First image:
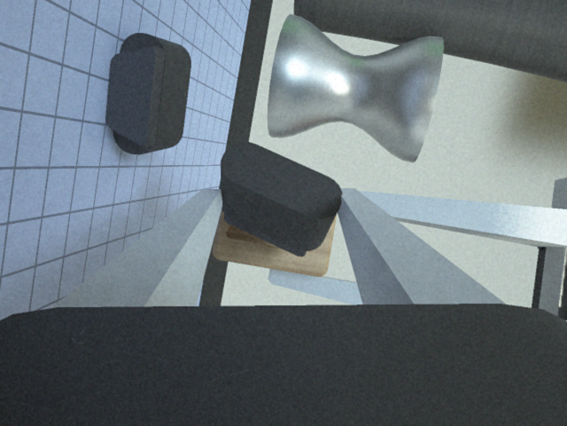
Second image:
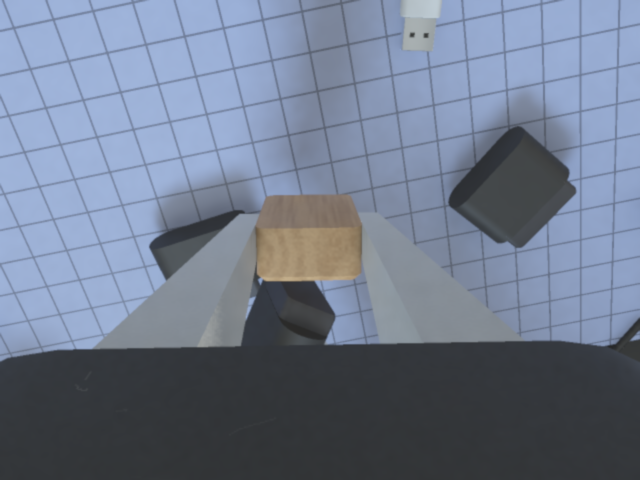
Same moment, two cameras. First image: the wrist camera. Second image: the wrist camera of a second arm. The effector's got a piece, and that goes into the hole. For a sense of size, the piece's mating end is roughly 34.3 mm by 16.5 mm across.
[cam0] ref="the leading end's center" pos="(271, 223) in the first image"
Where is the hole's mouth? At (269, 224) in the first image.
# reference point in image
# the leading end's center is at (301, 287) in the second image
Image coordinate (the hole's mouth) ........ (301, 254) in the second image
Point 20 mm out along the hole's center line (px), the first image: (272, 222)
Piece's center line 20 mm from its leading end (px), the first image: (276, 199)
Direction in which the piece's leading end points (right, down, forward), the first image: [-0.12, 0.46, 0.88]
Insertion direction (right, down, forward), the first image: [-0.07, 0.08, 0.99]
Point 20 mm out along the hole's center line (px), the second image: (302, 310)
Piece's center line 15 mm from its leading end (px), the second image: (285, 325)
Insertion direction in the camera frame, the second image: [-0.01, -0.97, -0.25]
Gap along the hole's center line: 11.4 mm
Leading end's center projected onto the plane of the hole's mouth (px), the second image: (301, 254)
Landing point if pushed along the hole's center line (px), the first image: (270, 224)
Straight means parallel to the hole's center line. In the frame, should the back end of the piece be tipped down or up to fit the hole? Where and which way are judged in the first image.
down
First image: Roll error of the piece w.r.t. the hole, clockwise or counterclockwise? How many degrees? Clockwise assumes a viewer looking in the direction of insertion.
16.6° clockwise
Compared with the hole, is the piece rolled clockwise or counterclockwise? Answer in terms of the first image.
Clockwise
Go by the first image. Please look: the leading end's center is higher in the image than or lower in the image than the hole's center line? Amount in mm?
0.0 mm
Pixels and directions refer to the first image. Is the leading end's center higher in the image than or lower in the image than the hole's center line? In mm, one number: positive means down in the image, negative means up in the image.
0.0
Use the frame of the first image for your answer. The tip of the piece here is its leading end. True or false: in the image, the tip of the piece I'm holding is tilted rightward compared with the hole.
False
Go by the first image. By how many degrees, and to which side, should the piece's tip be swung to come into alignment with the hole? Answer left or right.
3.2 degrees, right
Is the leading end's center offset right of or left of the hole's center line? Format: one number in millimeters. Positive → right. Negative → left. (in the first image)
0.1
